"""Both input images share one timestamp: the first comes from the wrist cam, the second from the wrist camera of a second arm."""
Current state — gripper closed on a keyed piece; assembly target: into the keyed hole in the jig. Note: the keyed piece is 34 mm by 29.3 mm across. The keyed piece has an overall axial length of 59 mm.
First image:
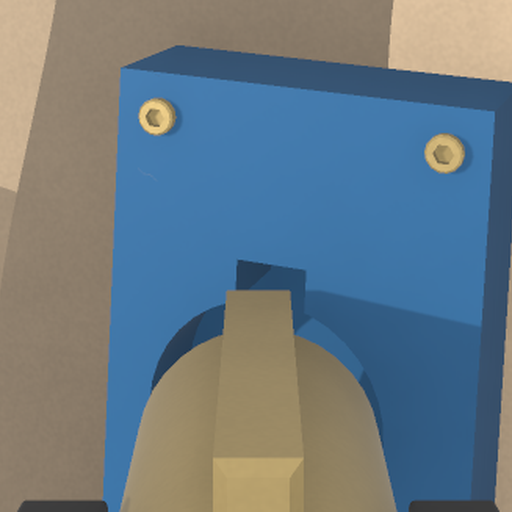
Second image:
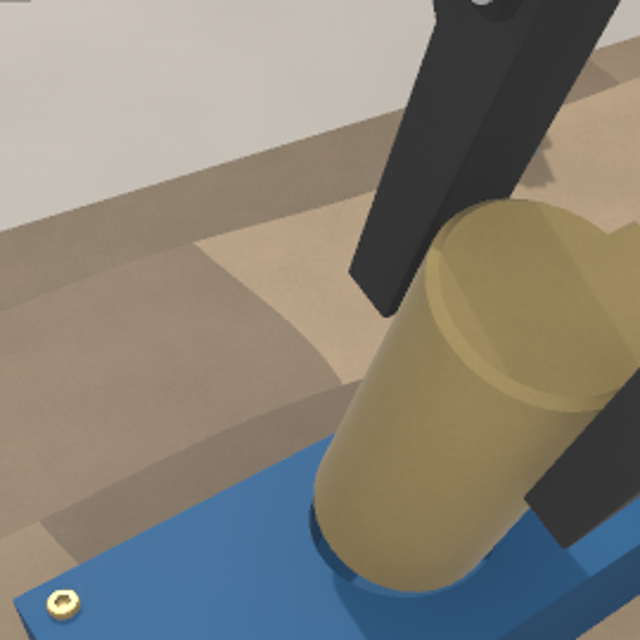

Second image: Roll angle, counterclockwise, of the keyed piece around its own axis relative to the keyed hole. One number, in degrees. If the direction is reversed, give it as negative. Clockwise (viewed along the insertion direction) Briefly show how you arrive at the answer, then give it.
Across its tip, its midline runs from (354, 440) to (454, 574)
Matched to the keyed hole, that would run from (358, 438) to (450, 576)
So it's rolled about 4° counterclockwise
Final answer: 4
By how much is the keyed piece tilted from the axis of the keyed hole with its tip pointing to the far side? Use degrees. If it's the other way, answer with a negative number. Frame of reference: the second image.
12
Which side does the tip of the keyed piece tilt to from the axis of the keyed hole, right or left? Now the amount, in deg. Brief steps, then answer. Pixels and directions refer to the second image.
Tip at (403, 506)
50 mm back along its center line: (521, 336)
If it were straight, that would be at (413, 259)
The difference has a component of 109.4 px right
At about 8.18 px/mm, that's 109.4 / 8.18 = 13.4 mm
Its back end leans asin(13.4 / 50) = 16° that way, so its tip points left
Final answer: left, 16 degrees
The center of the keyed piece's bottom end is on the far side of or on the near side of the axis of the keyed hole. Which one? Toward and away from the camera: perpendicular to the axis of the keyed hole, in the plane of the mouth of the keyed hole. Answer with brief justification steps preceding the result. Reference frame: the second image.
The second image: tip at (403, 506), keyed hole at (405, 516)
The first image: tip at (258, 447), keyed hole at (263, 421)
Let g be the gap along the axis, d the offset away from the second image's camera, and s the offset to the right in the second image
s ≈ -0.3 mm
In the second image it looks 1.6 mm out along the axis: 0.6 g + 0.8 d = 1.6
In the first image it looks 1.5 mm across the axis (right is positive): -1.0 d + 0.05 s = 1.5
Solving: g = 4.7 mm, d = -1.5 mm
Final answer: near side
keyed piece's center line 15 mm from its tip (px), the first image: (258, 494)
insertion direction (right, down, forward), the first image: [0.33, -0.07, 0.94]
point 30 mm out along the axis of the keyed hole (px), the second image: (410, 387)
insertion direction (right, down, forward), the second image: [-0.08, 0.66, 0.75]
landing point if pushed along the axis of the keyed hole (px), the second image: (403, 523)
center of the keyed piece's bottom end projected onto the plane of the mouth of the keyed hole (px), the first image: (270, 432)
